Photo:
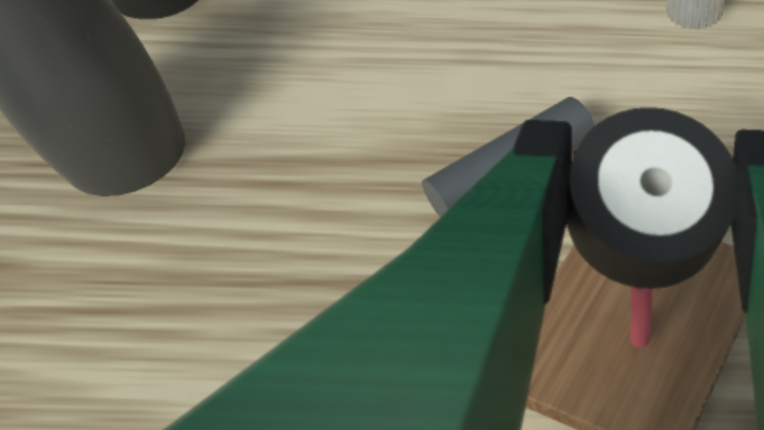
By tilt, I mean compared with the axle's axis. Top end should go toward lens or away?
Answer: away

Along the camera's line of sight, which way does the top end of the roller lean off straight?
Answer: Toward the camera

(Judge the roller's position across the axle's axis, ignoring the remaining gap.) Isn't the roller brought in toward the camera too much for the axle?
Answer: Yes

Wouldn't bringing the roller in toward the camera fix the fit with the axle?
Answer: No

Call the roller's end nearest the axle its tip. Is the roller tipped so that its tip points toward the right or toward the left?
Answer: Its tip points toward the left.

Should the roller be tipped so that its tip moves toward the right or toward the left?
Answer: Its tip should move toward the right.
